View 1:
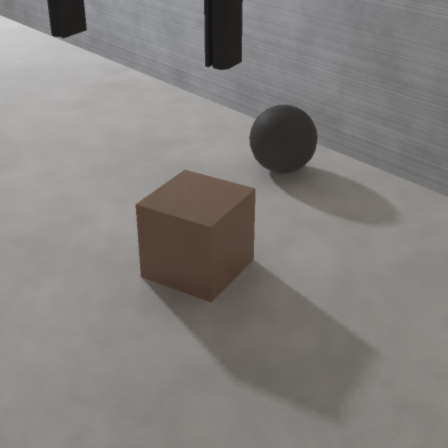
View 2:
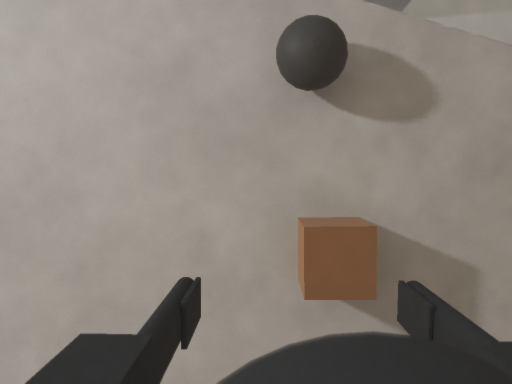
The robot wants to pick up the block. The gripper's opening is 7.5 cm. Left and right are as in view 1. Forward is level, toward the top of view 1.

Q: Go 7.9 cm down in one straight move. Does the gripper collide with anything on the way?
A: Yes.
